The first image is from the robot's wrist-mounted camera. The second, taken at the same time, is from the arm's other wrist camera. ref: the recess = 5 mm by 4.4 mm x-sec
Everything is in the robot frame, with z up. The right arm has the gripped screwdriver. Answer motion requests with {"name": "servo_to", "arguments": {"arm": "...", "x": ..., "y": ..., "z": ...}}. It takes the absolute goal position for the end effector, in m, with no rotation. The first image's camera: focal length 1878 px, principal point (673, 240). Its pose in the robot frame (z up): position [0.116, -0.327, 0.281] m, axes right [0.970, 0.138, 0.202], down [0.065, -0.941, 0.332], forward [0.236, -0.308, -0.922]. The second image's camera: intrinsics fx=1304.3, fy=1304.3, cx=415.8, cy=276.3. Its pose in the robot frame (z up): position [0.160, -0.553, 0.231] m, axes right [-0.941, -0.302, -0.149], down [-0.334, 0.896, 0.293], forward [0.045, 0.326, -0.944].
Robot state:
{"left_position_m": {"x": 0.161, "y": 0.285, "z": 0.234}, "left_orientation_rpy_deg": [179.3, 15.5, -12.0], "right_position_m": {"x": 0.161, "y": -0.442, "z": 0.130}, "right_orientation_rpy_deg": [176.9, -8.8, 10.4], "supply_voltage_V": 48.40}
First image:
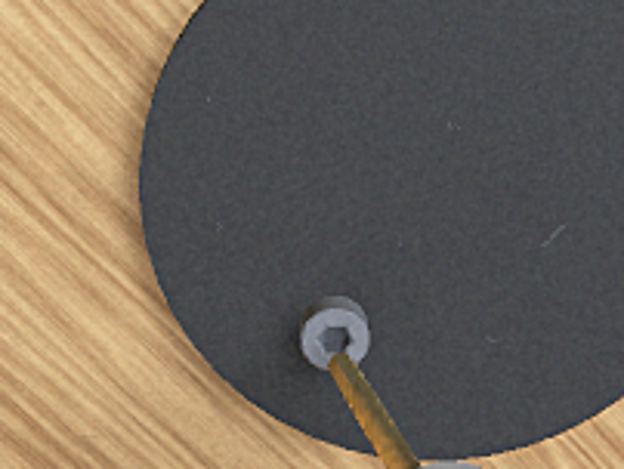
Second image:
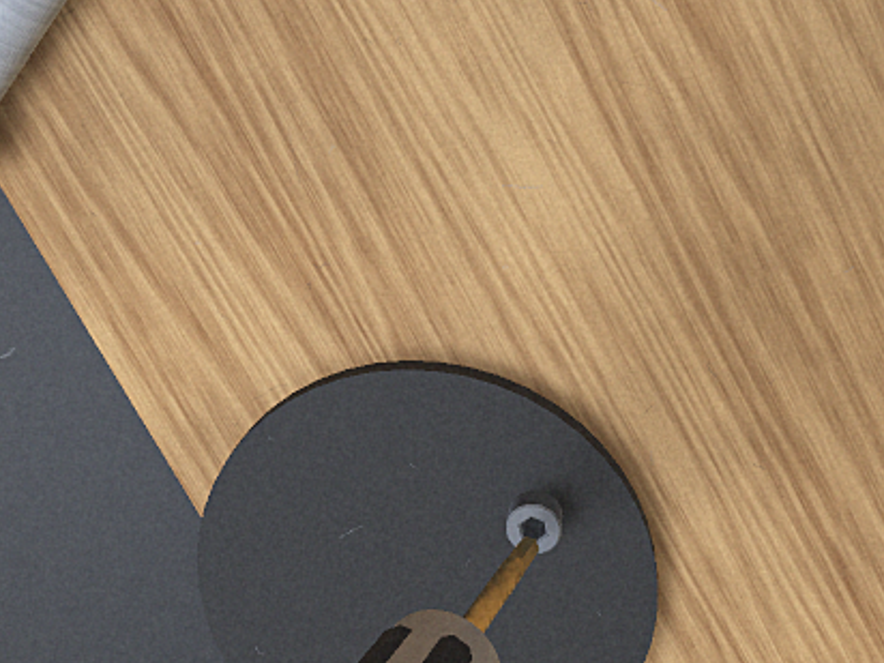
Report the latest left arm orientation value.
[179.3, 15.5, -12.0]
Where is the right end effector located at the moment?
{"x": 0.161, "y": -0.442, "z": 0.130}
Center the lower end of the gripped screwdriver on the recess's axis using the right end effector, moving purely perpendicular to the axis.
{"name": "servo_to", "arguments": {"arm": "right", "x": 0.160, "y": -0.442, "z": 0.130}}
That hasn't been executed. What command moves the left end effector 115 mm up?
{"name": "servo_to", "arguments": {"arm": "left", "x": 0.161, "y": 0.285, "z": 0.349}}
